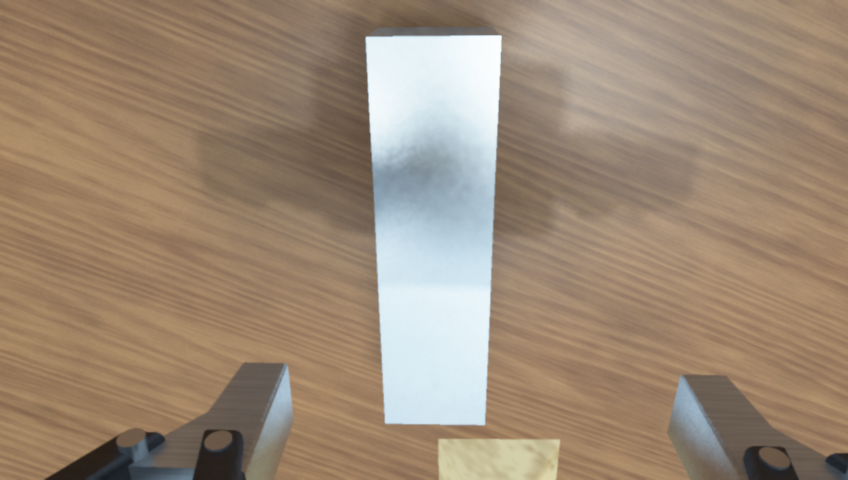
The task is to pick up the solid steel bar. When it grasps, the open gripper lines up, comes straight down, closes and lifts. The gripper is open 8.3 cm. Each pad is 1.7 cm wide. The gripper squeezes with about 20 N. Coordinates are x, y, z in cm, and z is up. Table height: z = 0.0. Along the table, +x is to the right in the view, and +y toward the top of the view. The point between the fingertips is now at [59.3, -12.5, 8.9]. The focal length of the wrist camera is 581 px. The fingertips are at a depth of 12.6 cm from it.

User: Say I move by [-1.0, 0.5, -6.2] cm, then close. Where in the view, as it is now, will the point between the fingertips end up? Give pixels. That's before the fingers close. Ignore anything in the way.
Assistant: [436, 253]

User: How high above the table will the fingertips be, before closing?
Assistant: 2.6 cm

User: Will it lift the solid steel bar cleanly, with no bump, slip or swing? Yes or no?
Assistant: Yes

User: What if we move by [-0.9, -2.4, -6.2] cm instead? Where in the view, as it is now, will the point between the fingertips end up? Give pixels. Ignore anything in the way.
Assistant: [439, 333]
